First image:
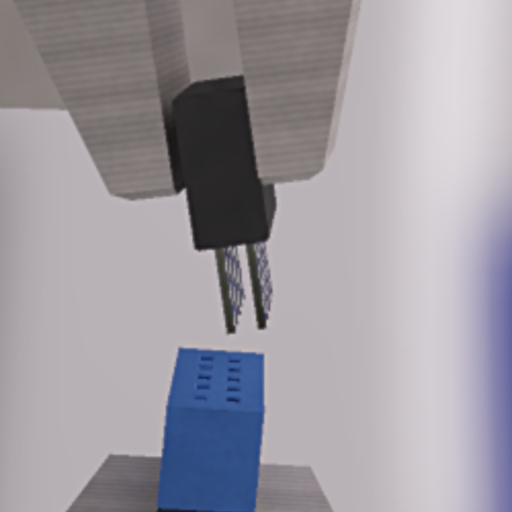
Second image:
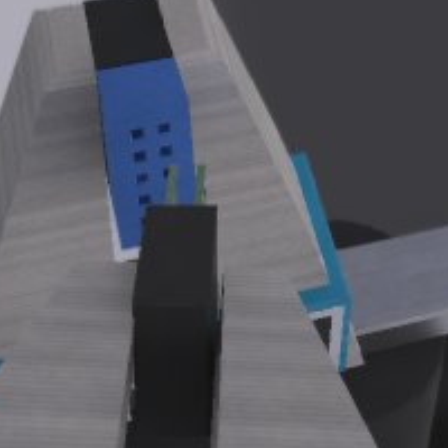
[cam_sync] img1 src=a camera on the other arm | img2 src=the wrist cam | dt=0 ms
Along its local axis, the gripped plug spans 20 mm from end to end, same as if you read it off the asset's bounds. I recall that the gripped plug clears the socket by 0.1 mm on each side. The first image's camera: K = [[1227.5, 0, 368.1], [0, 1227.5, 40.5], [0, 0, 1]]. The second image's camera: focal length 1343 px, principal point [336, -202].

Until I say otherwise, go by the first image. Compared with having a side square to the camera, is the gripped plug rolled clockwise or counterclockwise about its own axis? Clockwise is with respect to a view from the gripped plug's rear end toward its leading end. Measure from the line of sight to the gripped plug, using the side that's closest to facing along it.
clockwise
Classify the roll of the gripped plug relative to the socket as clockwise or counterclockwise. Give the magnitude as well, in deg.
clockwise, 3 degrees
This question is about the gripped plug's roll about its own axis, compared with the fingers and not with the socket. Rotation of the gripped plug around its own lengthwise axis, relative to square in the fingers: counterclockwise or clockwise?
counterclockwise
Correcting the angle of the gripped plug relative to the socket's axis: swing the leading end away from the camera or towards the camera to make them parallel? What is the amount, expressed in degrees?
0 degrees
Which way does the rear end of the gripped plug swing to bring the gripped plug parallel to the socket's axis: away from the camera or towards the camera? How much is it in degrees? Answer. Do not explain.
0 degrees
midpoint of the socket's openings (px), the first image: [218, 377]
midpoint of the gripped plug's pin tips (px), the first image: [251, 312]
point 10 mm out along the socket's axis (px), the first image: [229, 263]
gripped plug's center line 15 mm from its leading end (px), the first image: [225, 140]
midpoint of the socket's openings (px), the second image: [154, 176]
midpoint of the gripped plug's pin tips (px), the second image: [188, 214]
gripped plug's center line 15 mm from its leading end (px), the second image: [176, 329]
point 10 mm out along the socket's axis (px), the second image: [171, 241]
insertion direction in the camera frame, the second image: [-0.27, -0.33, 0.90]
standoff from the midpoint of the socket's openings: 6 mm
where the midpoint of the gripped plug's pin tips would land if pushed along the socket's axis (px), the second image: [178, 176]
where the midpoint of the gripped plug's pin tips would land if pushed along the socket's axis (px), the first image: [244, 381]
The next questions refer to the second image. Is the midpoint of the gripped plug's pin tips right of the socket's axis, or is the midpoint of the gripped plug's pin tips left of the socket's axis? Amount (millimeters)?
right, 2 mm
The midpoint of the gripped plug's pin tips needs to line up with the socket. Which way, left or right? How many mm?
left, 2 mm
